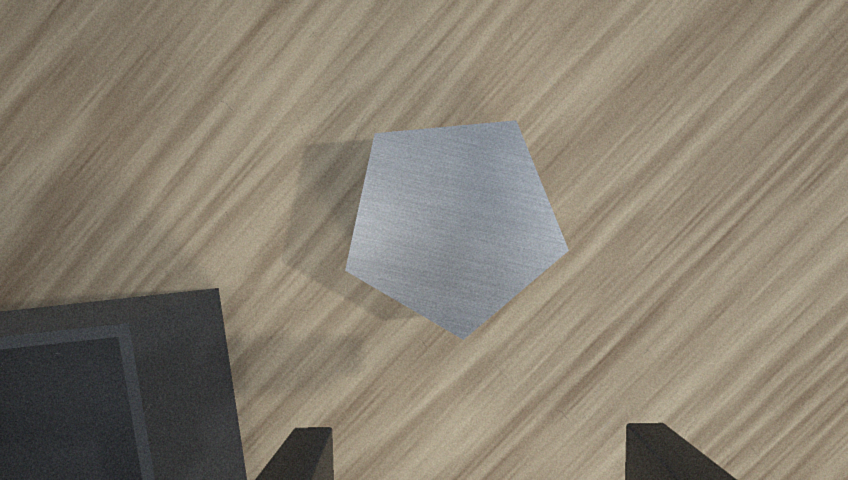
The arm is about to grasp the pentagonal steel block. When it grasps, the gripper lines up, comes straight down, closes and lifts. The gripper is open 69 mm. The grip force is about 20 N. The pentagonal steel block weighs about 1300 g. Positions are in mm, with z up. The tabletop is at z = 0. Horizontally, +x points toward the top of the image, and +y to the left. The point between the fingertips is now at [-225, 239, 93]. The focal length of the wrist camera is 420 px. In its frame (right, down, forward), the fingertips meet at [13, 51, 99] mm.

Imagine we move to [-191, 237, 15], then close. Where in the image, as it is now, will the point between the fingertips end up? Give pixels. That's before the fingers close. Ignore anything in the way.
[460, 268]

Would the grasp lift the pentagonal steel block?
No.

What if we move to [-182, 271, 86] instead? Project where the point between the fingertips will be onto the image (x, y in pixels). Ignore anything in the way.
[348, 273]

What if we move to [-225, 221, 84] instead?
[547, 435]

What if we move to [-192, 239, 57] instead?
[465, 292]

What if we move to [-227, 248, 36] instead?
[434, 373]

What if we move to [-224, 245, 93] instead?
[455, 454]

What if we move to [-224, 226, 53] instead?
[504, 382]

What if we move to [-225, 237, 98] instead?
[493, 469]

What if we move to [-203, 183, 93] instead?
[724, 368]
